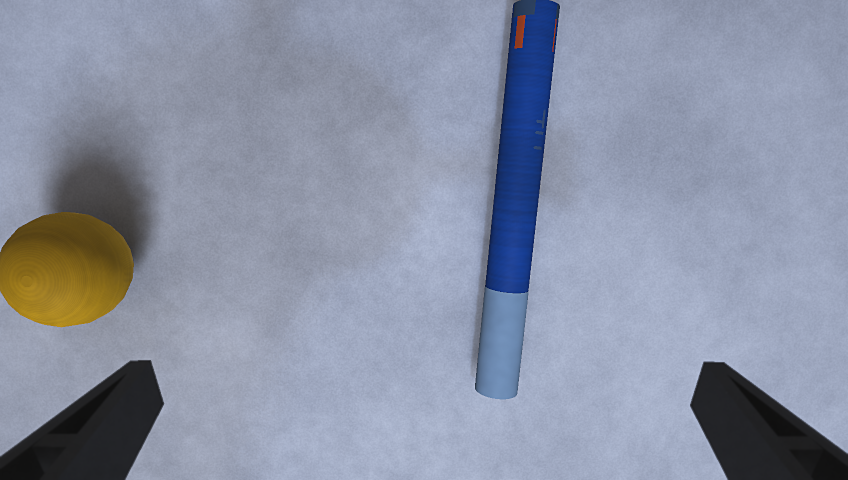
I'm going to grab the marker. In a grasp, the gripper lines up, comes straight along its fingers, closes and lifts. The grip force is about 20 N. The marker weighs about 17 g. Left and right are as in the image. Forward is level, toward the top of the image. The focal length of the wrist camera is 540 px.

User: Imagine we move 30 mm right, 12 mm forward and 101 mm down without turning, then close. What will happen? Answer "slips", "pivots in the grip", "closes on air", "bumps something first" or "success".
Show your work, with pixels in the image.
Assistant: Open fingertips: [377, 239] and [643, 240]
Their height above the table: 11 mm
Way in: clear.
The fingers overlap it by 7 mm from their tips.
Width at the pads: 15 mm
Once gripped, the pads press on it about 15° from head-on.
Weight: about 17 g
Center of mass: [515, 208]
The pads can hold that.
Answer: success
